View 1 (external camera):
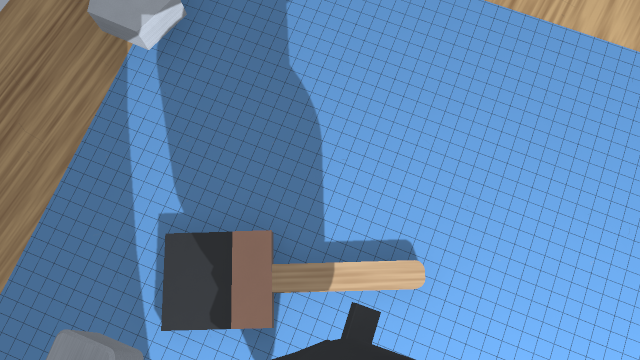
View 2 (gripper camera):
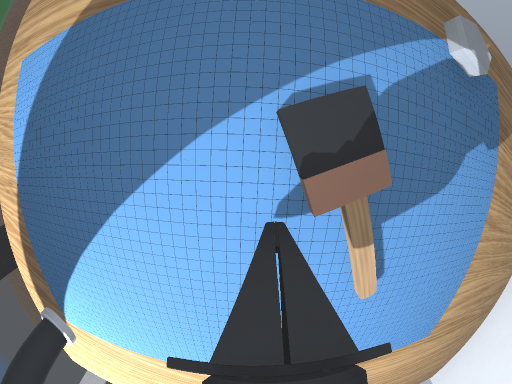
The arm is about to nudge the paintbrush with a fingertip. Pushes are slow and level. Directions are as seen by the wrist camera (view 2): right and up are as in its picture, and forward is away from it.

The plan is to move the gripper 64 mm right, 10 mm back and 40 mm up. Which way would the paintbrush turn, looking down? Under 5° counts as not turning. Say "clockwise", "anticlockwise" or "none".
clockwise
